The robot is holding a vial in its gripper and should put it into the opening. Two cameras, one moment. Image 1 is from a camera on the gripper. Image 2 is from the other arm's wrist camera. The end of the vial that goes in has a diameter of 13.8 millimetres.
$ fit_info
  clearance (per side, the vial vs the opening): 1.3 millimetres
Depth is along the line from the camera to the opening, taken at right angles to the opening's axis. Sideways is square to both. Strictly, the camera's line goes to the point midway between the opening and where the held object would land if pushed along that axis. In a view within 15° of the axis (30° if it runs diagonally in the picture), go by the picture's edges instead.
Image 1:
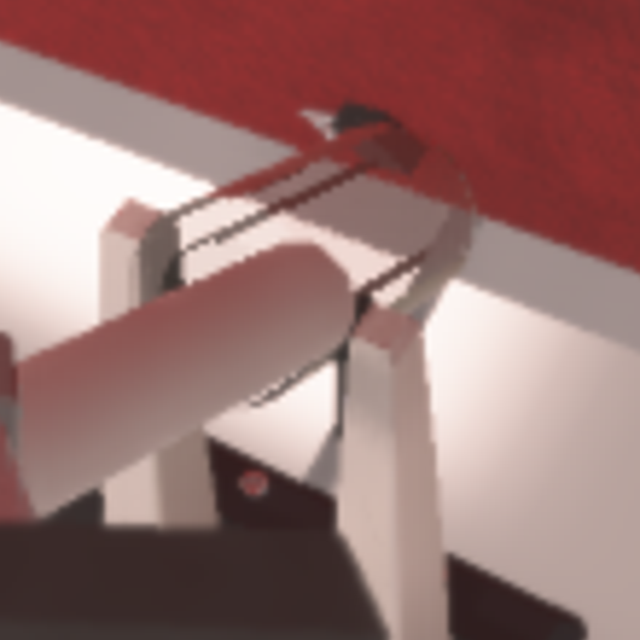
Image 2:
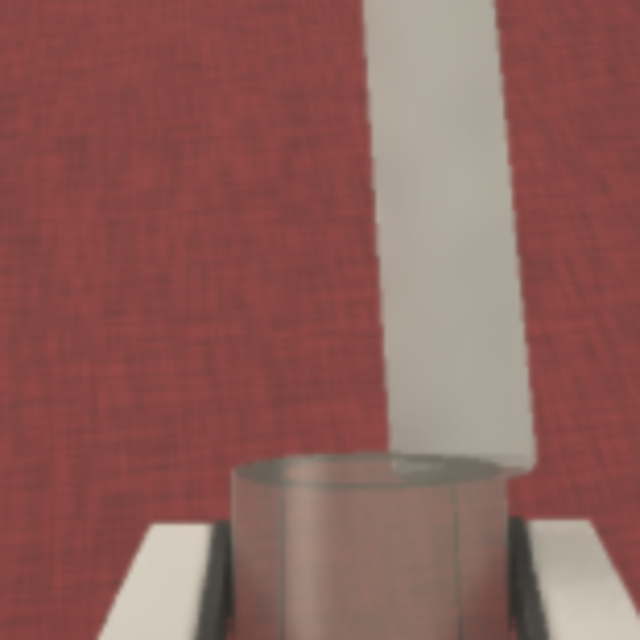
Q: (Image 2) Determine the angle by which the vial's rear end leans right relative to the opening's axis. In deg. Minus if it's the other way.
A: -2
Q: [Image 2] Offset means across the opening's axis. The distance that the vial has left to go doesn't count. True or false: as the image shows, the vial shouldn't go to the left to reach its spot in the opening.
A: False
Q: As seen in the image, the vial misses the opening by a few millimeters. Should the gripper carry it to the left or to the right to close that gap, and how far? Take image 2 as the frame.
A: To the left, 9.1 mm
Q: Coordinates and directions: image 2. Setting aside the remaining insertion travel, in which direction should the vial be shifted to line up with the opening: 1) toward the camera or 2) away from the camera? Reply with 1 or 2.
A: 1
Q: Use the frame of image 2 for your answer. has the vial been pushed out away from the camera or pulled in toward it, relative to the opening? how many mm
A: pushed out away from the camera, 5.3 mm
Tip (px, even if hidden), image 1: (302, 298)
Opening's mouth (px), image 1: (221, 305)
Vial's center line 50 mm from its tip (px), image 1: (56, 424)
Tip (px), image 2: (464, 474)
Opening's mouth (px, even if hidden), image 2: (367, 472)
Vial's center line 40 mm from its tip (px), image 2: (434, 87)
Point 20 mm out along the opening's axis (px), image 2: (363, 265)
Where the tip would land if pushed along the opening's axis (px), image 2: (464, 478)
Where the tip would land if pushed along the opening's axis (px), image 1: (304, 297)
